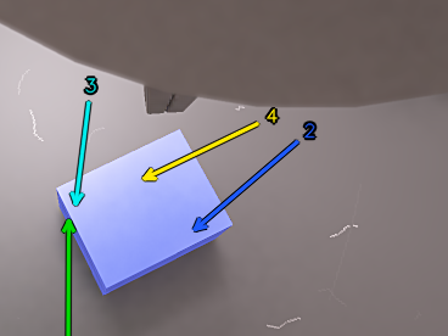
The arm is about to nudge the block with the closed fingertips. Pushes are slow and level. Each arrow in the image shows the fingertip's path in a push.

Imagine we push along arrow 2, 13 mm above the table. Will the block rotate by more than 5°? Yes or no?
Yes
